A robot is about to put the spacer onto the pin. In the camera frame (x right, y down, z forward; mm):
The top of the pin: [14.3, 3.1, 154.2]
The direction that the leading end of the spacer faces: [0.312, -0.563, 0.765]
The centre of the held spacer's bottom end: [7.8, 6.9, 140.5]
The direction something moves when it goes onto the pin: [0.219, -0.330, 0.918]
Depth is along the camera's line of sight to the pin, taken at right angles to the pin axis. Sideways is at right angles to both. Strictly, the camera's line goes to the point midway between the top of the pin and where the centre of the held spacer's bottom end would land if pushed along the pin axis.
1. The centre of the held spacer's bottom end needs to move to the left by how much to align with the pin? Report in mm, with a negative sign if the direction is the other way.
-3.4
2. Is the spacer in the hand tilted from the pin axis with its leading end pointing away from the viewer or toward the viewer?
toward
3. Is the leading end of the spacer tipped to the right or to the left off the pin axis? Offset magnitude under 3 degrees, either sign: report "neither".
neither
